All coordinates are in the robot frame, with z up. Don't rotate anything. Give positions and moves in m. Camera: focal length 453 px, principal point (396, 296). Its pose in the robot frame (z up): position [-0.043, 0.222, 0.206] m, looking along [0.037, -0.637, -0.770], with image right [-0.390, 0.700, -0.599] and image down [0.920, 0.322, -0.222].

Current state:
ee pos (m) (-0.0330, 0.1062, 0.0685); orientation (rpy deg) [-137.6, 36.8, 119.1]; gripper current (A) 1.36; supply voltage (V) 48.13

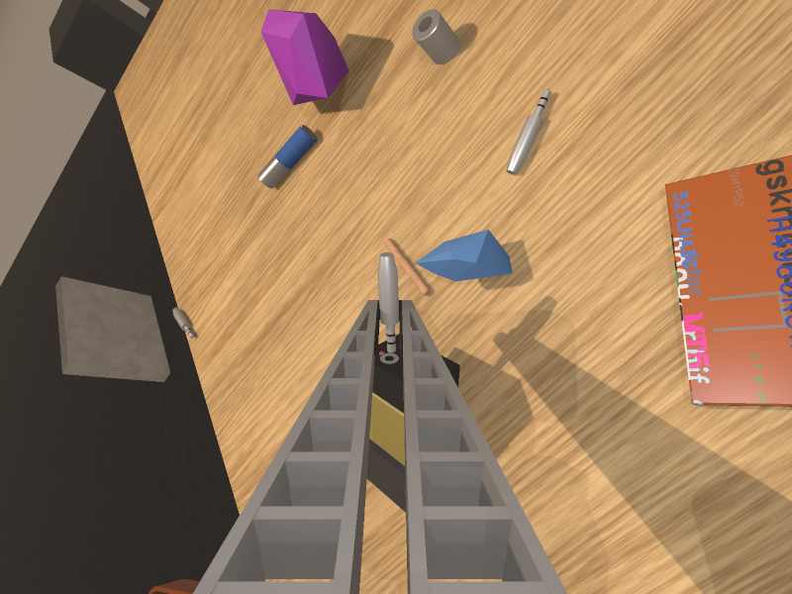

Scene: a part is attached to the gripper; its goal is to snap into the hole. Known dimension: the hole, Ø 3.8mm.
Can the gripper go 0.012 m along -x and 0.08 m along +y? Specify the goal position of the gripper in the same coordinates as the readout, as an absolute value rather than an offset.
(-0.0450, 0.1862, 0.0685)
